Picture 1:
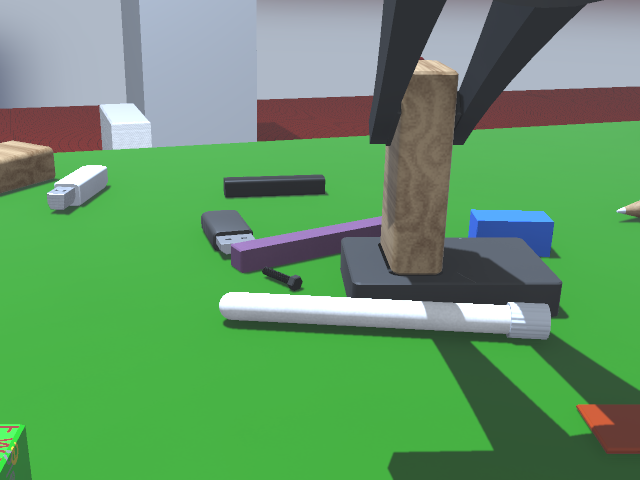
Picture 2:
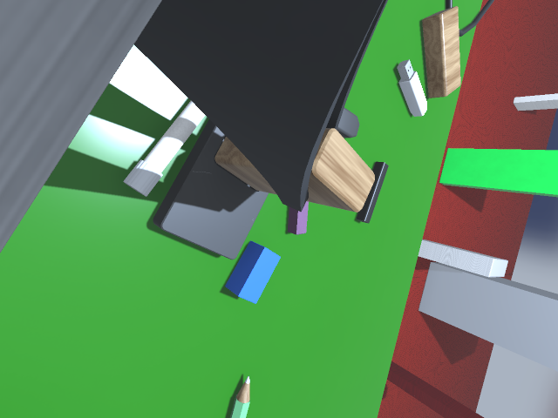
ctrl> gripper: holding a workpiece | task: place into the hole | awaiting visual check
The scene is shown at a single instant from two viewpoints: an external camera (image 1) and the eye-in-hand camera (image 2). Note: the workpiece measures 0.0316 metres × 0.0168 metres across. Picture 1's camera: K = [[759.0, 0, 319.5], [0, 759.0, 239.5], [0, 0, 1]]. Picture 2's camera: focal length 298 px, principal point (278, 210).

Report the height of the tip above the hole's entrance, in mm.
0.2 mm

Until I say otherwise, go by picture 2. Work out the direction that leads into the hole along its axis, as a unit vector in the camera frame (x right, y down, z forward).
[-0.63, -0.18, 0.76]

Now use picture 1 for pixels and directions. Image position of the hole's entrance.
(408, 257)

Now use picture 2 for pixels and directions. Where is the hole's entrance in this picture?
(245, 163)

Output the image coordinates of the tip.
(244, 162)

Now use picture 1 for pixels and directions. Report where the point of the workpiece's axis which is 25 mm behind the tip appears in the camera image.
(414, 187)

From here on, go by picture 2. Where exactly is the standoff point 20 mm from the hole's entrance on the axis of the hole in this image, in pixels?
(269, 165)

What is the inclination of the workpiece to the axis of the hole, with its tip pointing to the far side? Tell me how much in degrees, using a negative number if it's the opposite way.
0

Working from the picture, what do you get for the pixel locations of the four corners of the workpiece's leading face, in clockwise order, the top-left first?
(229, 132), (270, 165), (258, 189), (214, 159)

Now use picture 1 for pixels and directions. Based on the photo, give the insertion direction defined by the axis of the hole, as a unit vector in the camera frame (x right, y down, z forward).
[-0.02, 0.94, 0.33]

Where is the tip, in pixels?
(409, 258)

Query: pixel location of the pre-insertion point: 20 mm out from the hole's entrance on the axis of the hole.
(412, 202)

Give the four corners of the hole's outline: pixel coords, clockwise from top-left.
(376, 241), (425, 241), (445, 275), (390, 275)

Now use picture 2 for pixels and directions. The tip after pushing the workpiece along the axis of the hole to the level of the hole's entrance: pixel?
(244, 162)

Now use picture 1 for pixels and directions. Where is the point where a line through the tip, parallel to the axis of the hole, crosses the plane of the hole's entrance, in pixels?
(409, 258)

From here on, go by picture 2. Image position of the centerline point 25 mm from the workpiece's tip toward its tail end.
(275, 166)

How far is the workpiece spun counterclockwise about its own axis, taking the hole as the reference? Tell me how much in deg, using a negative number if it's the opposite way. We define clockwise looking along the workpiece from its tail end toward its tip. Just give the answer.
0
